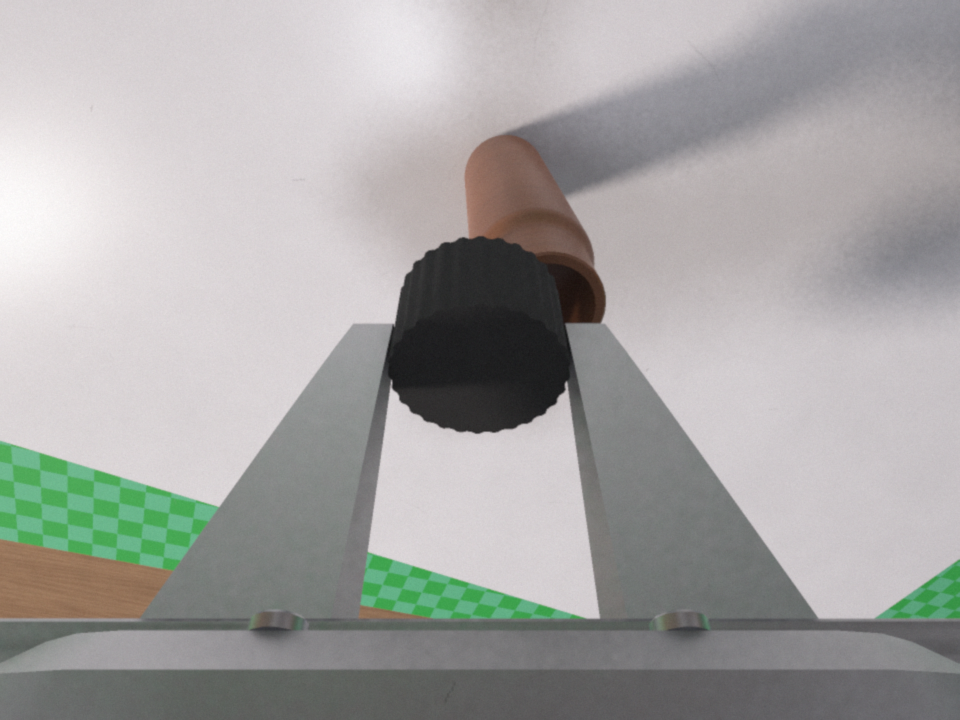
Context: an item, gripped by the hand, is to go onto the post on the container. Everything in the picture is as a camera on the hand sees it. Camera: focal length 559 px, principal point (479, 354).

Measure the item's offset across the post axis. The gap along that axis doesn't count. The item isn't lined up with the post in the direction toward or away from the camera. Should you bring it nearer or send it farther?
Farther
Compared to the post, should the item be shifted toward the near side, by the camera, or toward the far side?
Toward the far side, 6.7 mm.
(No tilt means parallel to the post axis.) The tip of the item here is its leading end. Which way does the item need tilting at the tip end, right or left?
Left
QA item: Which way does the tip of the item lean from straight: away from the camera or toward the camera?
The tip leans 10° toward the camera.
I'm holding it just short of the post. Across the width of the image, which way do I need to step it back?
To the right.
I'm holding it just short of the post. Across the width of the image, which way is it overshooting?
To the left.
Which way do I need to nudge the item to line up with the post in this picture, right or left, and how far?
Right, 13.0 mm
